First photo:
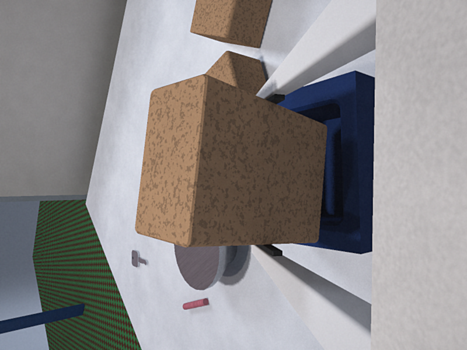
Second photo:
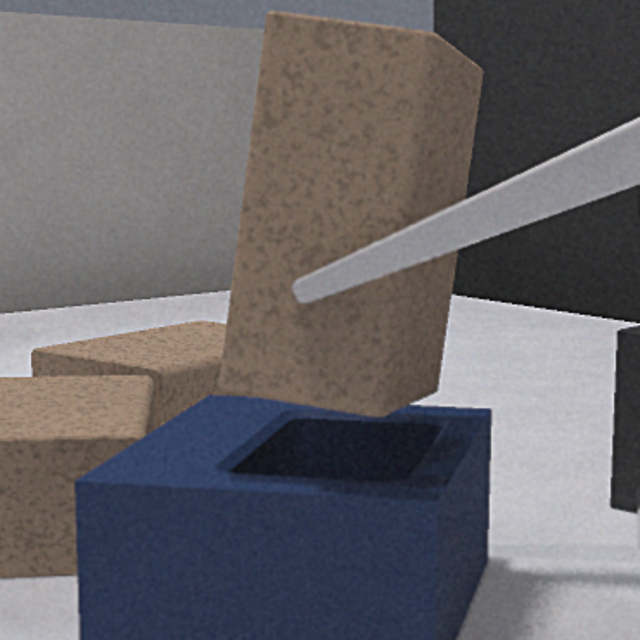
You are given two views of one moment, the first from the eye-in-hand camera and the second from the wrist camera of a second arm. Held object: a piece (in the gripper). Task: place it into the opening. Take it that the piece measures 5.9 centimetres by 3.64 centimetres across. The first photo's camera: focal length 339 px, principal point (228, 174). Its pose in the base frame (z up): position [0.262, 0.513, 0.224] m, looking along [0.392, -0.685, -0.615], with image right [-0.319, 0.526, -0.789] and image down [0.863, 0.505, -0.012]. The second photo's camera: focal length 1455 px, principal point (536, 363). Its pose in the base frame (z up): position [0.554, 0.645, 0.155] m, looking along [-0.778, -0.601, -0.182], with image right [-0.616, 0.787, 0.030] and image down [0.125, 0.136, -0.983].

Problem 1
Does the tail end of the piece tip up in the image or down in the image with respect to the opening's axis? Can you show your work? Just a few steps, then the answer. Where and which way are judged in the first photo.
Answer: Leading end at (292, 181)
50 mm back along its center line: (224, 169)
If it were straight, that would be at (216, 182)
The difference has a component of 12.7 px up in the image
At about 2.31 px/mm, that's 12.7 / 2.31 = 5.5 mm
Its tail end leans asin(5.5 / 50) = 6° that way, so its leading end points down in the image
So: up

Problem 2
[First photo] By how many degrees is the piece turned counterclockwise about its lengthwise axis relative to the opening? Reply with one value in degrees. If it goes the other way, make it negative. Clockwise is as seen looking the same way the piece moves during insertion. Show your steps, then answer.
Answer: Across its leading end, its midline runs from (288, 236) to (297, 128)
Matched to the opening, that would run from (290, 237) to (295, 128)
So it's rolled about 3° clockwise
So: -3

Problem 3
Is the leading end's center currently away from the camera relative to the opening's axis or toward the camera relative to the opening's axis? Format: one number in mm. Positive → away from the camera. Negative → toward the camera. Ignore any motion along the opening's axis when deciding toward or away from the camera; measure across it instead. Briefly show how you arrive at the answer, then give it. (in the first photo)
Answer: The first photo: leading end at (292, 181), opening at (308, 163)
The second photo: leading end at (336, 391), opening at (341, 441)
Let g be the gap along the axis, d the offset away from the first photo's camera, and s the offset downward in the first photo
s ≈ 10.0 mm
In the first photo it looks 7.4 mm out along the axis: 0.63 g + 0.78 d - 0.03 s = 7.4
In the second photo it looks 11.3 mm out along the axis: 0.97 g + 0.07 d - 0.23 s = 11.3
Solving: g = 14.1 mm, d = -1.5 mm
So: -1.5

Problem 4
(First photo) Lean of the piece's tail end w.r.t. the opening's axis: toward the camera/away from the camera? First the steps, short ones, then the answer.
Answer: If it were straight, the piece would be seen about 41° from end-on
It's seen about 36° from end-on
Its tail end leans 41 - 36 = 5° toward the camera, so its leading end points away from the camera
So: toward

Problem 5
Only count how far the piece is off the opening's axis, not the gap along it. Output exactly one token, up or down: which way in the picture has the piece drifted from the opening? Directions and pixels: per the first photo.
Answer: down

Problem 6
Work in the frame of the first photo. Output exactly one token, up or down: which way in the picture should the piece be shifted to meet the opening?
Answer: up
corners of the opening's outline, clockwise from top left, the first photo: (280, 114), (337, 101), (341, 222), (283, 217)
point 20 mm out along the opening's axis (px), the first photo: (283, 162)
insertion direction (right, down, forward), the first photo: [0.79, 0.01, 0.61]
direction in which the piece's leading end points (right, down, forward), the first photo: [0.72, 0.12, 0.69]
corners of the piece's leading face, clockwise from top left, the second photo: (218, 390), (299, 370), (436, 392), (380, 417)
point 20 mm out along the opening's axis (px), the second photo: (342, 358)
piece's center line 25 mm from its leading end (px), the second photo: (350, 283)
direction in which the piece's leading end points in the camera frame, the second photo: [-0.15, 0.99, 0.09]
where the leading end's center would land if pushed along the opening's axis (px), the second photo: (335, 451)
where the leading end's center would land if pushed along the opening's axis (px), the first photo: (310, 181)
